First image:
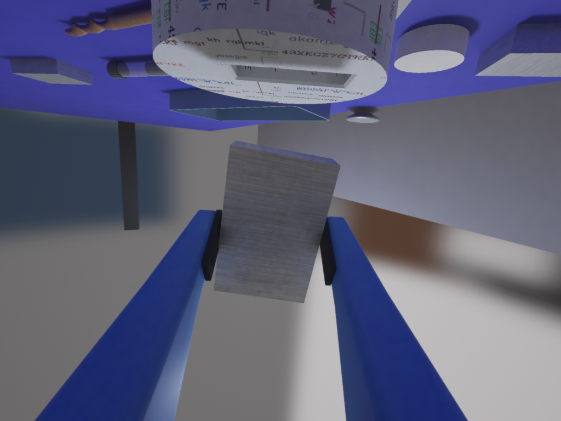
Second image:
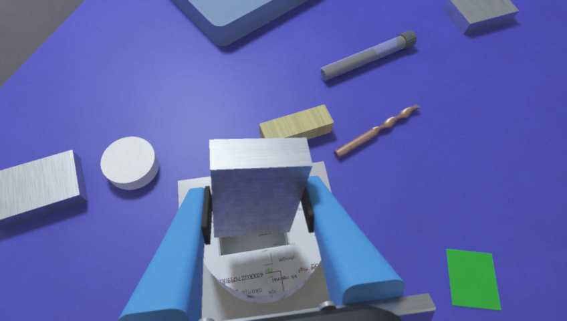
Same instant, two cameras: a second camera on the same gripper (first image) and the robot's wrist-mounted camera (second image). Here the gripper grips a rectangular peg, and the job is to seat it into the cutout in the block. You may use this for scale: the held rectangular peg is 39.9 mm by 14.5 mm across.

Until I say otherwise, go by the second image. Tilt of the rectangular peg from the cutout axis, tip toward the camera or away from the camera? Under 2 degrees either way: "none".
toward

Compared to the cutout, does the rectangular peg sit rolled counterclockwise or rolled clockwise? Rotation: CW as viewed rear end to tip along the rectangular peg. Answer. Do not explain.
clockwise

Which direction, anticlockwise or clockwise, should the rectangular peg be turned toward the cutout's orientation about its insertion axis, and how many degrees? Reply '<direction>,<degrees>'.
anticlockwise,3

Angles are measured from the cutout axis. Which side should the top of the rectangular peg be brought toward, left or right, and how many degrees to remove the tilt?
Left, 6°

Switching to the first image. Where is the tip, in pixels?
(285, 152)

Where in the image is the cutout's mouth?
(290, 77)

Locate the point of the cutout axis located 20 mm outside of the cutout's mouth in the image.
(286, 135)

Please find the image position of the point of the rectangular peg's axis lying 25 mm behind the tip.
(274, 212)

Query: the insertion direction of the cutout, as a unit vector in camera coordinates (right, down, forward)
[0.08, -0.97, -0.21]

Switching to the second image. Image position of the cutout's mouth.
(253, 237)

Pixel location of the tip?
(251, 222)

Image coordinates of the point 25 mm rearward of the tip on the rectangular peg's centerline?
(254, 199)

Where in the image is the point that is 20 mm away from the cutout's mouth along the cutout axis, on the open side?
(252, 227)

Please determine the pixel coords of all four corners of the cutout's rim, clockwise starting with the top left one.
(218, 229), (284, 219), (289, 244), (220, 255)

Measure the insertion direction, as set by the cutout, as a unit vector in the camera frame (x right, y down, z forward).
[-0.05, 0.45, 0.89]

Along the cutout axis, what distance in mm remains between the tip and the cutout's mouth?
26 mm

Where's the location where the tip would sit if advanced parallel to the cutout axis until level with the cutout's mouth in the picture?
(252, 235)

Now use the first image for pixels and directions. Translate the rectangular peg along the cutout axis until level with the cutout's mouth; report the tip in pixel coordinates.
(291, 78)
